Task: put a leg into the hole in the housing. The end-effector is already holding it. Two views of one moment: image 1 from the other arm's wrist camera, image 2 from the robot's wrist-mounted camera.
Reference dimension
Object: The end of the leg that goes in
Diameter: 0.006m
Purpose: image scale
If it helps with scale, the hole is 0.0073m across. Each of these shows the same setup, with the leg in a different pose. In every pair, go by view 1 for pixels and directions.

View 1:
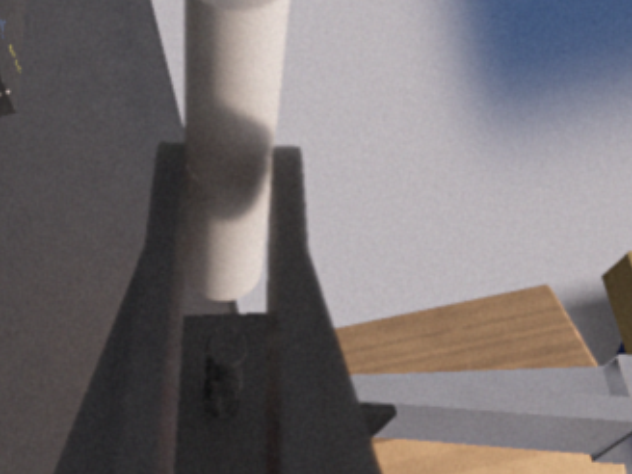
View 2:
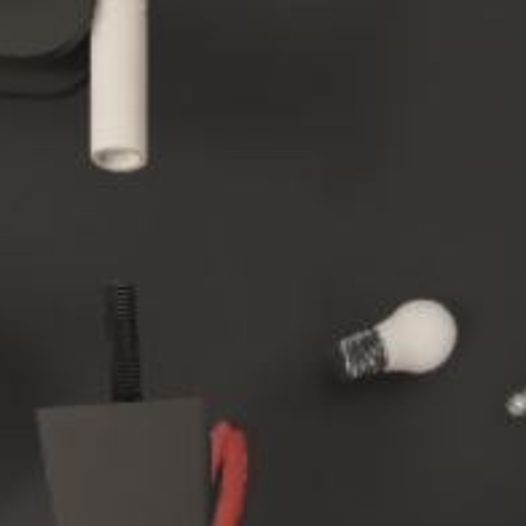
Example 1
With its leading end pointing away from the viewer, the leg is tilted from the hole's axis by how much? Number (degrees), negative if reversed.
-4
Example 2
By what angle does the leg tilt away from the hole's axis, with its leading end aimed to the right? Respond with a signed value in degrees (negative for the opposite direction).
1
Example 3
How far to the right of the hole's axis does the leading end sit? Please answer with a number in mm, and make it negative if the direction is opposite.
1.2
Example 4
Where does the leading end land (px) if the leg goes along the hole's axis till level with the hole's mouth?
(232, 265)
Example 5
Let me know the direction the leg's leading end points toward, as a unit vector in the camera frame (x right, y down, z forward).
[0.05, -0.62, -0.78]
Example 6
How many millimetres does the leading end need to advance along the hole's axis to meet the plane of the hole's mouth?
22.5 mm

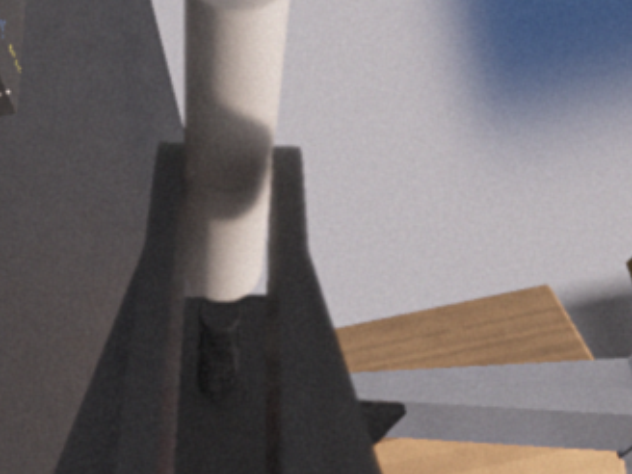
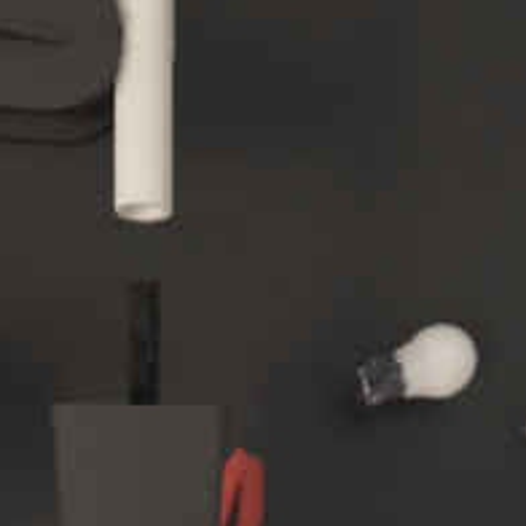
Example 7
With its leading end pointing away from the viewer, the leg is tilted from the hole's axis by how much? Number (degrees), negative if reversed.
0
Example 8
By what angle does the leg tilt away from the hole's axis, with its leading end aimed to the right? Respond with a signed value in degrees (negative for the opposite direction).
0
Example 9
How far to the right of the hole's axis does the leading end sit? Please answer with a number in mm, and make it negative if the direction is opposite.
0.0
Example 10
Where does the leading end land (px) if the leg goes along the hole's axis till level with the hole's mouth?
(222, 265)
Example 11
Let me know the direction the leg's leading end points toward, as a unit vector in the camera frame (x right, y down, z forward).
[0.04, -0.68, -0.73]
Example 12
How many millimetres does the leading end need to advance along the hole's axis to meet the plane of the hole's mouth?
11.9 mm
